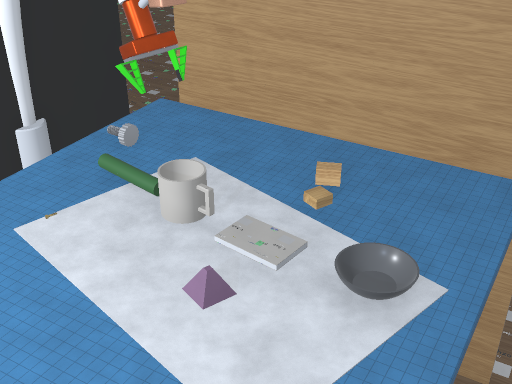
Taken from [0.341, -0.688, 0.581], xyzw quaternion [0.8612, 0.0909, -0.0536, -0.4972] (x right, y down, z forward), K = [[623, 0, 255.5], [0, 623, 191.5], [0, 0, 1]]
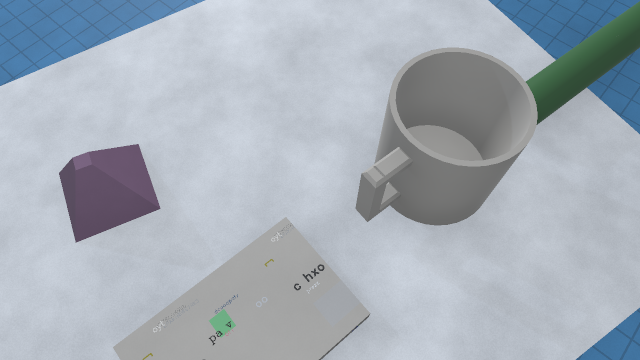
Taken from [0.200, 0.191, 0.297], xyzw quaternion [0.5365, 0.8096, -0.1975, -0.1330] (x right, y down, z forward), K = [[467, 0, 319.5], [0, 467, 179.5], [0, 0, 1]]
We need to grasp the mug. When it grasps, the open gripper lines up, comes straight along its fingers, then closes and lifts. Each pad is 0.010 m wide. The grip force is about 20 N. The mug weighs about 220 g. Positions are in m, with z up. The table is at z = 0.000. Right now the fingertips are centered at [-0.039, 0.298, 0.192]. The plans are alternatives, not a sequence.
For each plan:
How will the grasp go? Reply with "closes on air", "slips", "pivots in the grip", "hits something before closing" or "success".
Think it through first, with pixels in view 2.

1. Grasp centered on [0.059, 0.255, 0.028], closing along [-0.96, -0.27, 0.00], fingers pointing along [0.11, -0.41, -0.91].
Open fingertips: [508, 294] and [500, 174]
Their height above the table: 0.028 m
Way in: a finger hits the mug at [509, 158].
Answer: hits something before closing

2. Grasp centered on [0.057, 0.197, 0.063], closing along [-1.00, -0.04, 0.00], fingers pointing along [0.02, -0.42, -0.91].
Open fingertips: [407, 229] and [442, 115]
Their height above the table: 0.063 m
Way in: clear.
The fingers overlap it by 0.022 m from their tips.
Width at the pads: 0.004 m
Once gripped, the pads press on it about 10° from head-on.
Weight: about 220 g
Center of mass: [436, 151]
The pads can hold that.
Answer: success

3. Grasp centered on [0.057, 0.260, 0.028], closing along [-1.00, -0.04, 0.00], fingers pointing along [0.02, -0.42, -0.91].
Open fingertips: [499, 291] and [522, 178]
Their height above the table: 0.028 m
Way in: clear.
Between the pads: nothing. They close 0.010 m to the side of it.
Answer: closes on air
